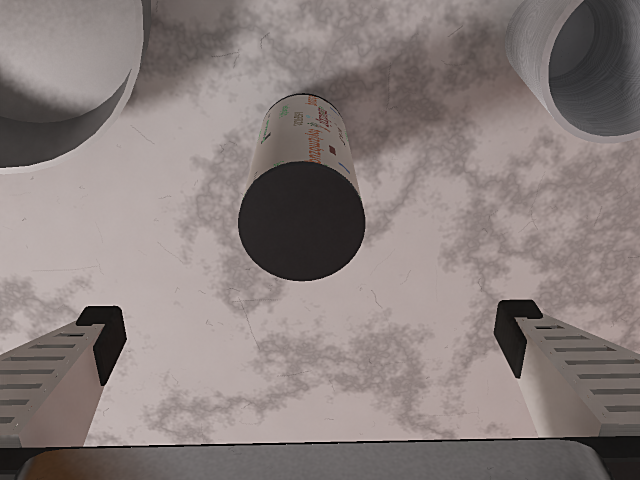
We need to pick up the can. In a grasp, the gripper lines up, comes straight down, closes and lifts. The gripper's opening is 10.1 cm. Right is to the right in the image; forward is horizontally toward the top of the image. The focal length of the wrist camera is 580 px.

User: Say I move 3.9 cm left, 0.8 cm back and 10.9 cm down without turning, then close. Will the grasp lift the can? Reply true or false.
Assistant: false

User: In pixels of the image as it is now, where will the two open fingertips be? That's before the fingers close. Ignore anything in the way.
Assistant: [108, 201] and [335, 198]

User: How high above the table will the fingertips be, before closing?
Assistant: 11.2 cm
